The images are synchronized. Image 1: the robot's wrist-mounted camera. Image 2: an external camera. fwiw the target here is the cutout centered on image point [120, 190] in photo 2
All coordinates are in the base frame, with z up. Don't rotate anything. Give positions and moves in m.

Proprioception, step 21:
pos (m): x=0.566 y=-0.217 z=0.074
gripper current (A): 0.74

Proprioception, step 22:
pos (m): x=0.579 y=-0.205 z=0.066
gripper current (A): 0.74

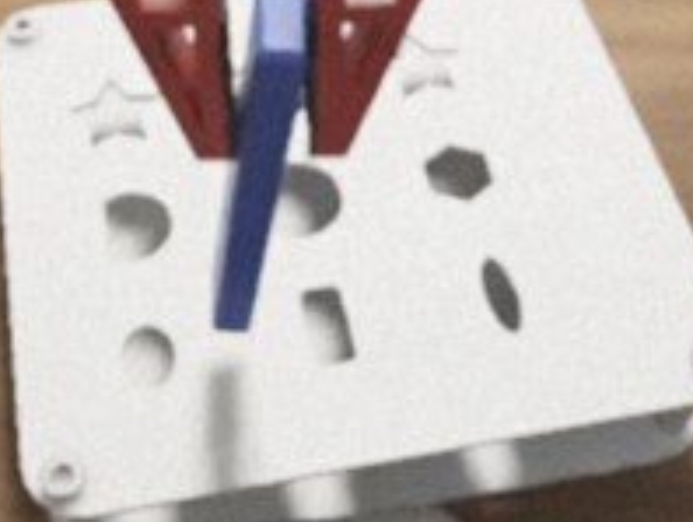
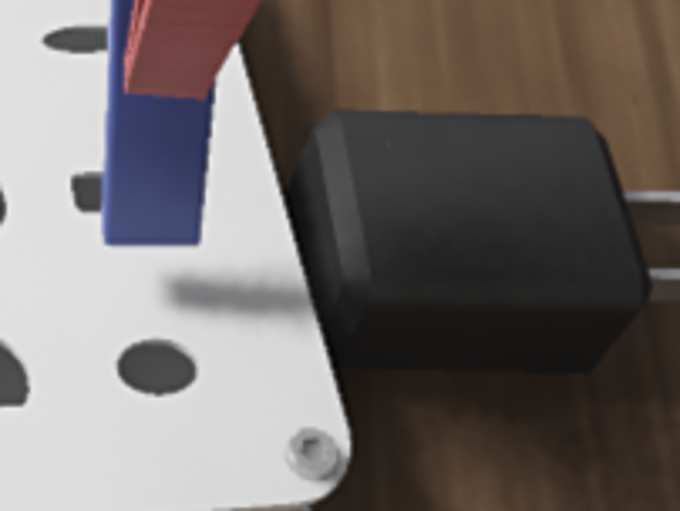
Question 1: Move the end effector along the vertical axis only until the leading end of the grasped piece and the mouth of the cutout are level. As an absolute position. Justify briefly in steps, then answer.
Now at x=0.579 y=-0.205 z=0.066
Move by x=0.000 y=0.000 z=-0.011
x: 0.579 + 0.000 = 0.579
y: -0.205 + 0.000 = -0.205
z: 0.066 - 0.011 = 0.055
Answer: x=0.579 y=-0.205 z=0.055

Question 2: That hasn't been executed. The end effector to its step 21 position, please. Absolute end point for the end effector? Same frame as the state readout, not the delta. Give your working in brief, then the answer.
Now at x=0.579 y=-0.205 z=0.066
Move by x=-0.013 y=-0.012 z=0.008
x: 0.579 - 0.013 = 0.566
y: -0.205 - 0.012 = -0.217
z: 0.066 + 0.008 = 0.074
Answer: x=0.566 y=-0.217 z=0.074

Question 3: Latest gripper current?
0.74 A

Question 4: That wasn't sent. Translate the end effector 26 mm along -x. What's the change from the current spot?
x=-0.026 y=0.000 z=0.000
